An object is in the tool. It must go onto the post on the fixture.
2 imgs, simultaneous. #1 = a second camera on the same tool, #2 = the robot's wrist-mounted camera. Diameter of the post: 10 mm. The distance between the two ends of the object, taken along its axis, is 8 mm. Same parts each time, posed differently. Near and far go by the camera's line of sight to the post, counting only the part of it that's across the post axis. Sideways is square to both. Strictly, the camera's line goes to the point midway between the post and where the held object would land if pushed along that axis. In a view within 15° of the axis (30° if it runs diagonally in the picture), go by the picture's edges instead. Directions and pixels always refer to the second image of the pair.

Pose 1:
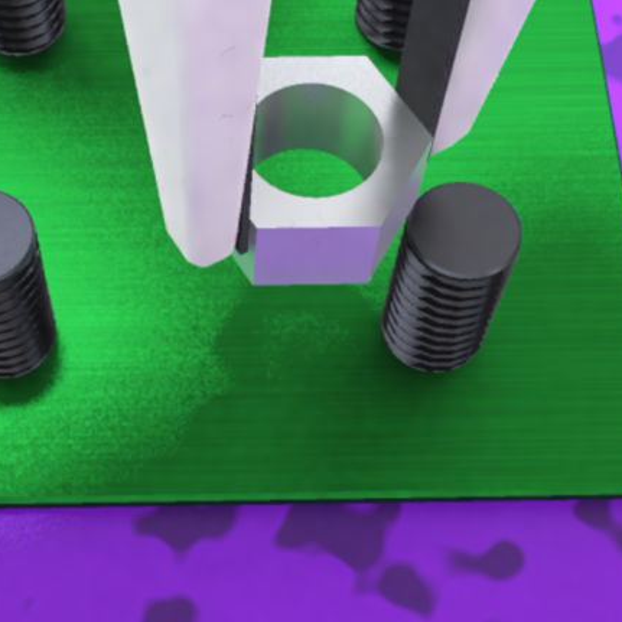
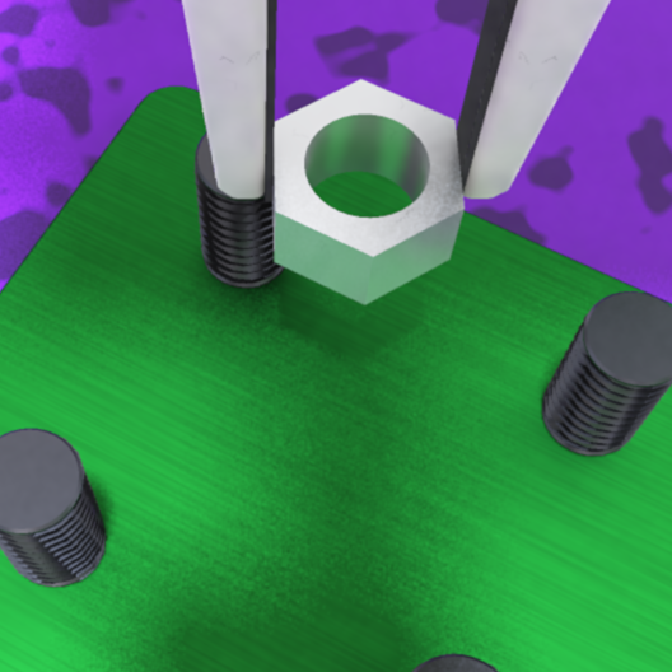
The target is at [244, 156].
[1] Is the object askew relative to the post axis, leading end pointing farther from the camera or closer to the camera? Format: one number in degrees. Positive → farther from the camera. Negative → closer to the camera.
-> 0

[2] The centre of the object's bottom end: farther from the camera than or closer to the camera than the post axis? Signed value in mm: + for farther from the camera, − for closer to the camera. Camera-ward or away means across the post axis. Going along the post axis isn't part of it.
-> -7

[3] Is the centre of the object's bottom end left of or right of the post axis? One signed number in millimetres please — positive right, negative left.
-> 11

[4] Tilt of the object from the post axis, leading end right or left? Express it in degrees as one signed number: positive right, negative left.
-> 0

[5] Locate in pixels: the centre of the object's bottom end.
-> [359, 219]

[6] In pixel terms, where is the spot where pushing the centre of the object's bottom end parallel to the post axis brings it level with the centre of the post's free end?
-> [358, 226]

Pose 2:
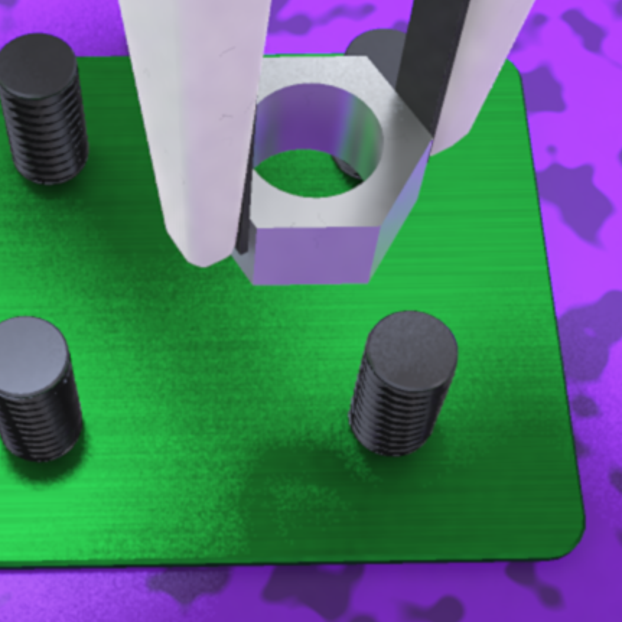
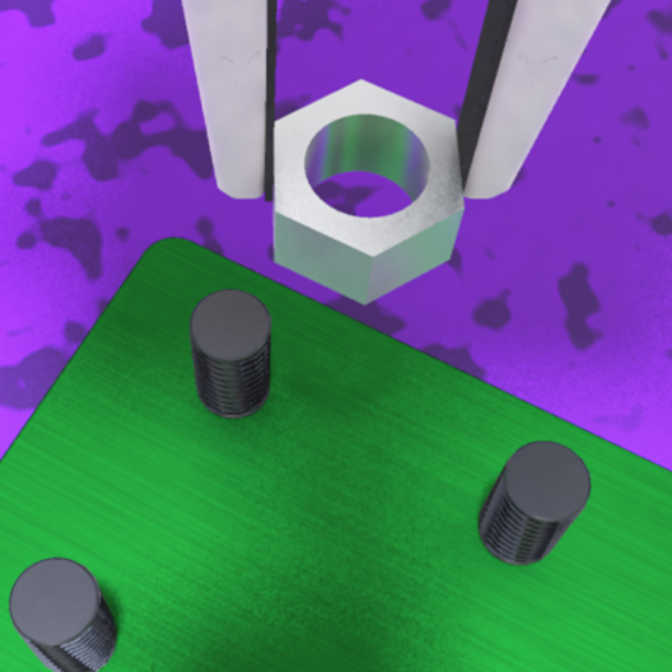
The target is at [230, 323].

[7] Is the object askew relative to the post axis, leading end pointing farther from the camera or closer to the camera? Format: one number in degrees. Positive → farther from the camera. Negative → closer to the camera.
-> 0

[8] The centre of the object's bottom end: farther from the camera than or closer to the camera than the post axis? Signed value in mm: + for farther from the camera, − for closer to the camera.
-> -4

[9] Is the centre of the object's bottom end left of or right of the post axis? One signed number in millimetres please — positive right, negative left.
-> 13

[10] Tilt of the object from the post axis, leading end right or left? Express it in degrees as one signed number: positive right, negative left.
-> 0

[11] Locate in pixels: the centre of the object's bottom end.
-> [359, 219]

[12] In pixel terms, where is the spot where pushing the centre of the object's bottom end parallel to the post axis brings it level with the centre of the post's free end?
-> [338, 360]

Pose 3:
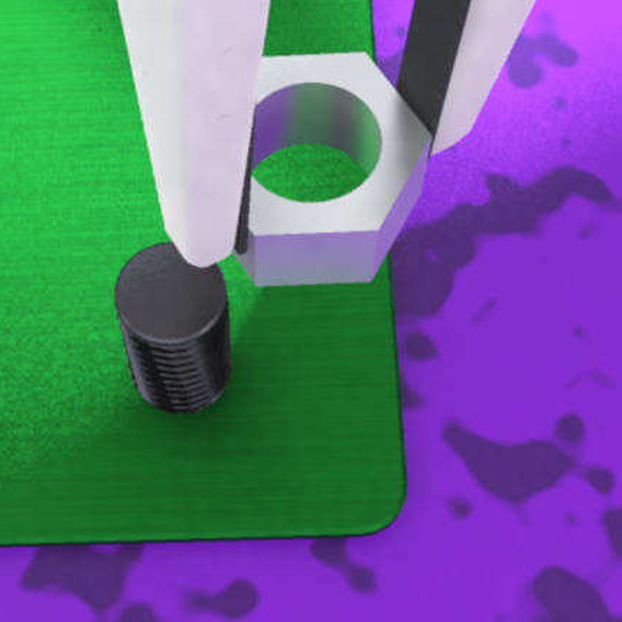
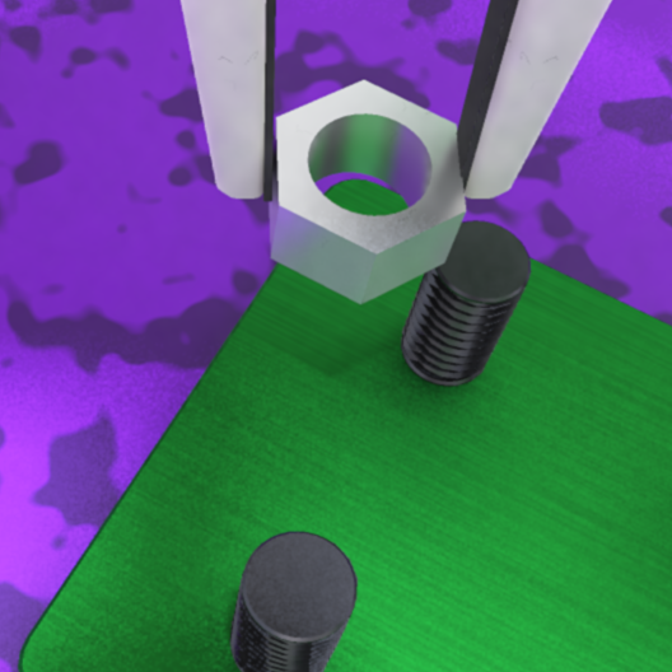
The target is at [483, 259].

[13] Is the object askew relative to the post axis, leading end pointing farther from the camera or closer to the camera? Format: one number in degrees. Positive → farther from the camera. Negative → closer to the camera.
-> 2

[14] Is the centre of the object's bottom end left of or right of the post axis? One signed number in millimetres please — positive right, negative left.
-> -13

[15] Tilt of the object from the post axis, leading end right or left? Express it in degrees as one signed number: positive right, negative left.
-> -1

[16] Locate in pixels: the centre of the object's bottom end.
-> [354, 220]

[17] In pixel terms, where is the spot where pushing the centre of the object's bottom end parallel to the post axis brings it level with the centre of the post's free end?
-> [347, 247]

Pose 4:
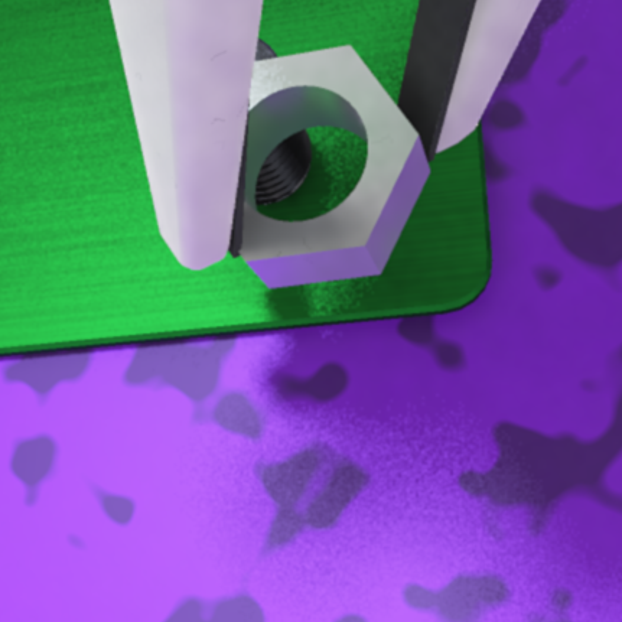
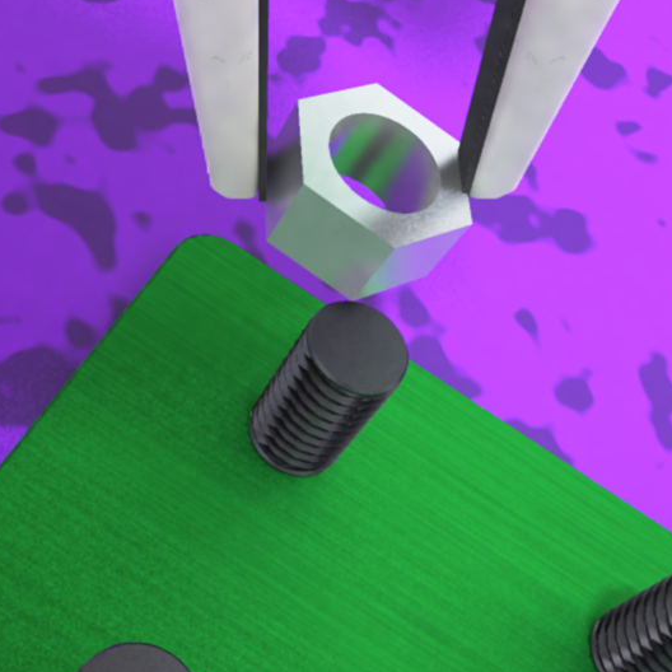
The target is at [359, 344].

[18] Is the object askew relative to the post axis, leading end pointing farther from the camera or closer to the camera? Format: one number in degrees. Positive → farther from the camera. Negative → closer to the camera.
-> -2

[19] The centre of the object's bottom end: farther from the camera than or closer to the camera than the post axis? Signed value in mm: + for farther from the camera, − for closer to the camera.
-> 11

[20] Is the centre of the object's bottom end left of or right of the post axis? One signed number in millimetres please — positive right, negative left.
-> -8

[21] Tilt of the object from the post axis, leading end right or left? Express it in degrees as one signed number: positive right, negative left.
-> -3

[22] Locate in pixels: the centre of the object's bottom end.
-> [343, 220]

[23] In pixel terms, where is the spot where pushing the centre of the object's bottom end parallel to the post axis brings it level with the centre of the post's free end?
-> [340, 224]
